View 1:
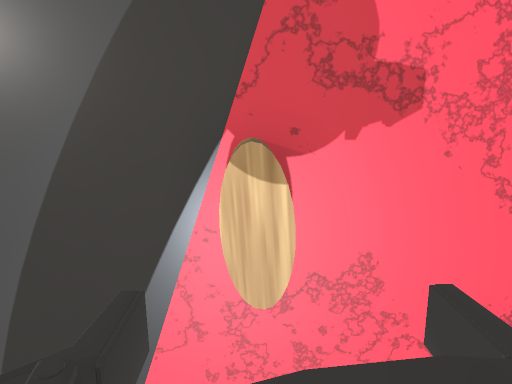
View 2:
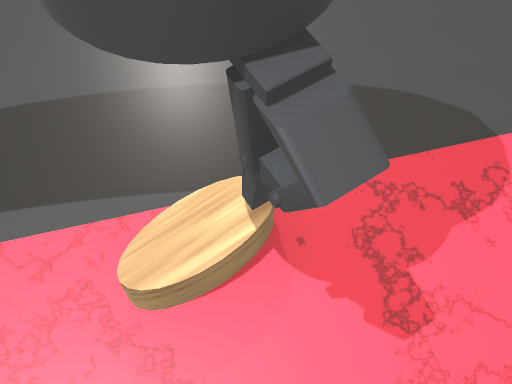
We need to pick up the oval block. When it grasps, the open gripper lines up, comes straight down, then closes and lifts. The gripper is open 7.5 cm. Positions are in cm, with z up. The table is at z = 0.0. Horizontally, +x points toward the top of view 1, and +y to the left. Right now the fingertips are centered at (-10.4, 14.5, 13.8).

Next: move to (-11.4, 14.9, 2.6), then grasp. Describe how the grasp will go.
It's held firmly, and lifts cleanly.

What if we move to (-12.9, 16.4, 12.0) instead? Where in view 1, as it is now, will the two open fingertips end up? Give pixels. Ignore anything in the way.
(109, 361) and (336, 355)

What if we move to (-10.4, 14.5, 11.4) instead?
(166, 281) and (392, 276)

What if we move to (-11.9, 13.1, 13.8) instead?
(201, 369) and (470, 362)
